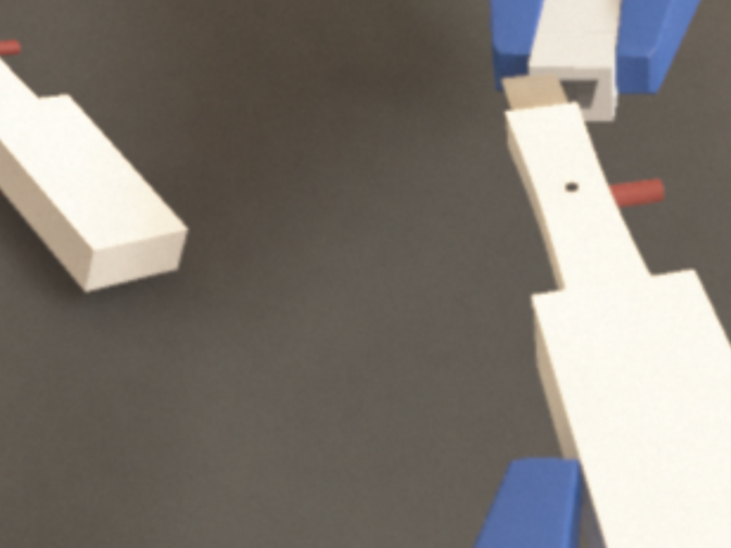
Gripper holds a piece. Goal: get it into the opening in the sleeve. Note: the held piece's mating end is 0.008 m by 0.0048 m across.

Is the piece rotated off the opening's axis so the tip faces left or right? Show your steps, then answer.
Tip at (529, 89)
50 mm back along its center line: (604, 289)
If it were straight, that would be at (480, 296)
The difference has a component of 119.8 px right
At about 8.57 px/mm, that's 119.8 / 8.57 = 14.0 mm
Its rear end leans asin(14.0 / 50) = 16° that way, so its tip points left
Final answer: left

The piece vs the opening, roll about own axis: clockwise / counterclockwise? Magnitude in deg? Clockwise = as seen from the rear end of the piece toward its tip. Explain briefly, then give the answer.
Across its tip, its midline runs from (503, 92) to (555, 86)
Matched to the opening, that would run from (503, 92) to (555, 86)
So it's rolled about 0°
Final answer: 0 degrees

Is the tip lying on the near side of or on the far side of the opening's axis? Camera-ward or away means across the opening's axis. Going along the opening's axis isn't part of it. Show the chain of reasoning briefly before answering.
Tip at (529, 89), opening at (571, 94)
Gap along the axis ≈ 5.1 mm
Pushed straight in, it lands at (533, 73)
Its miss has a component of 11.7 px to the near side
Scale that way ≈ 5.75 px/mm
Offset = 11.7 / 5.75 = 2.0 mm
Final answer: near side

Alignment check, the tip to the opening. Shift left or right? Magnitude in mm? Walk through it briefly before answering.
Tip at (529, 89), opening at (571, 94)
Gap along the axis ≈ 5.1 mm
Pushed straight in, it lands at (533, 73)
Its miss has a component of 41.9 px left
Scale that way ≈ 6.62 px/mm
Offset = 41.9 / 6.62 = 6.3 mm
Final answer: right, 6.3 mm

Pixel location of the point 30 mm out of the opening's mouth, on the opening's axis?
(552, 202)

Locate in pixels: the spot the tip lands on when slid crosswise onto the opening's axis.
(568, 110)
